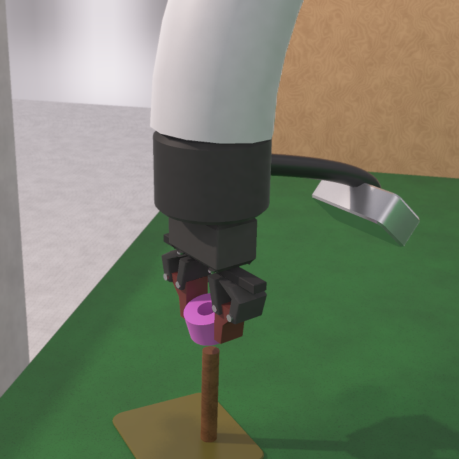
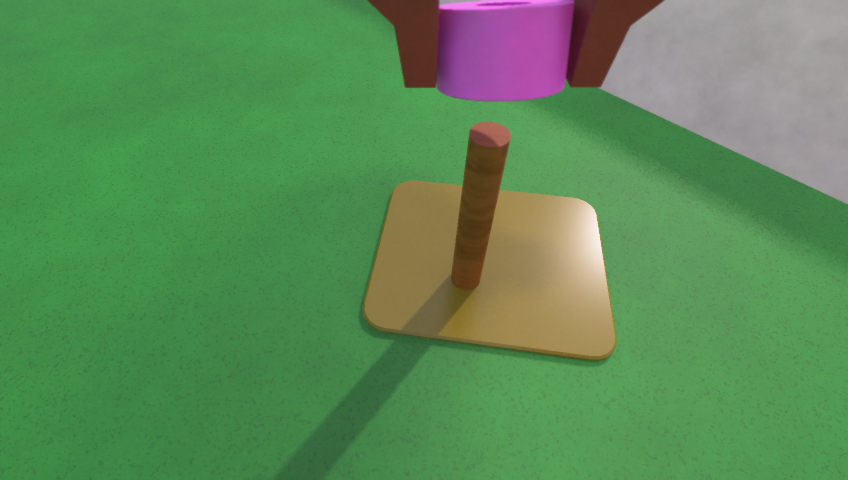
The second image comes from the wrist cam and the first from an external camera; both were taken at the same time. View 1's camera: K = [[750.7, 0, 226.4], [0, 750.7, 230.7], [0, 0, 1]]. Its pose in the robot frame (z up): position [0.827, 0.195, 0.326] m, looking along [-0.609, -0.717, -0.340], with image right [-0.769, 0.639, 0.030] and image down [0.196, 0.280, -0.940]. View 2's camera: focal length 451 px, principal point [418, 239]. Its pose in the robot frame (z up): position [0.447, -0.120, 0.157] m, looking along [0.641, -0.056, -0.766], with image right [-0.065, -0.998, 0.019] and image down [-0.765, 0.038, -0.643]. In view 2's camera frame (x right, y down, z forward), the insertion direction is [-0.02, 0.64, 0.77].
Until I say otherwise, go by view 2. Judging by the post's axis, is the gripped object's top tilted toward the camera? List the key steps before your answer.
If it were straight, the gripped object would be seen about 59° from end-on
It's seen about 78° from end-on
Its top leans 78 - 59 = 19° away from the camera, so its lower end points toward the camera
Answer: No
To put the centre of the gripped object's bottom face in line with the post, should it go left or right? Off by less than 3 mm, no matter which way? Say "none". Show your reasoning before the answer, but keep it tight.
Lower end at [499, 86], post at [490, 134]
Gap along the axis ≈ 15.2 mm
Pushed straight on, it lands at [490, 136]
Its miss has a component of 1.0 px right
Scale that way ≈ 3.68 px/mm
Offset = 1.0 / 3.68 = 0.3 mm
Answer: none
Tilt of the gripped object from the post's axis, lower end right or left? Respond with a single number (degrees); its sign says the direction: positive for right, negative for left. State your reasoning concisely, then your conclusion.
Lower end at [499, 86]
10 mm back along its center line: [501, 42]
If it were straight, that would be at [506, 47]
The difference has a component of 5.5 px left
At about 4.32 px/mm, that's 5.5 / 4.32 = 1.3 mm
Its top leans asin(1.3 / 10) = 7° that way, so its lower end points right
Answer: 7
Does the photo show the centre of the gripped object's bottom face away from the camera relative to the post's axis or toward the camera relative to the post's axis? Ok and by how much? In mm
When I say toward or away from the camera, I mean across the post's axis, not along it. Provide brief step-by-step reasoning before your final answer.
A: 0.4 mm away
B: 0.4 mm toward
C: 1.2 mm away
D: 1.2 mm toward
View 2: lower end at [499, 86], post at [490, 134]
View 1: lower end at [212, 329], post at [210, 350]
Let g be the gap along the axis, d the offset away from view 2's camera, and s the offset to the right in view 2
s ≈ 0.3 mm
In view 2 it looks 11.6 mm out along the axis: 0.81 g + 0.59 d = 11.6
In view 1 it looks 1.0 mm across the axis (right is positive): -0.92 d - 0.4 s = 1.0
Solving: g = 15.2 mm, d = -1.2 mm
Answer: D
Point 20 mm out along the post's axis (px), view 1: [211, 323]
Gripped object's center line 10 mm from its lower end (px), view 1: [209, 318]
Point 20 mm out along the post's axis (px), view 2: [501, 65]
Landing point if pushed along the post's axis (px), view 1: [212, 349]
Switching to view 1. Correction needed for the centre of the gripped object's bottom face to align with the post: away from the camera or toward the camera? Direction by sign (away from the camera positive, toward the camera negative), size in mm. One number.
-0.7
